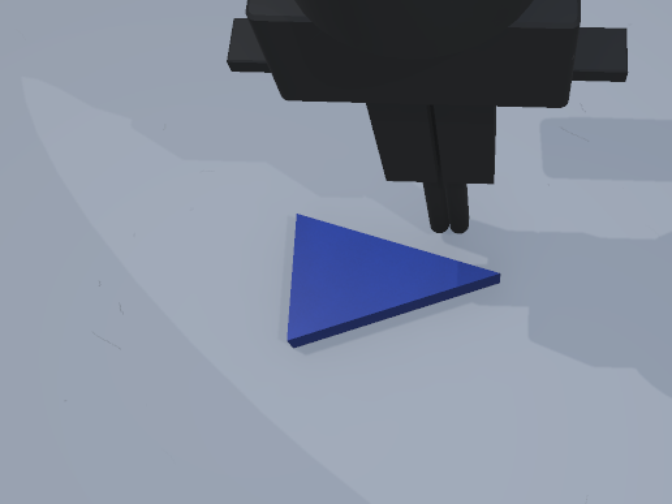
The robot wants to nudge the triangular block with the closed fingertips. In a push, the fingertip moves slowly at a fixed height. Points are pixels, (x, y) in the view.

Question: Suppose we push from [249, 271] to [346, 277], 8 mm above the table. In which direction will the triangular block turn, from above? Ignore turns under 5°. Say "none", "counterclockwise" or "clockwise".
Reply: none

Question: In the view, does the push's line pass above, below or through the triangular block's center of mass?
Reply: Through it

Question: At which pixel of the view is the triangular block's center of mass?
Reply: [363, 279]

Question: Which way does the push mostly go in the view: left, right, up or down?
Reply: right
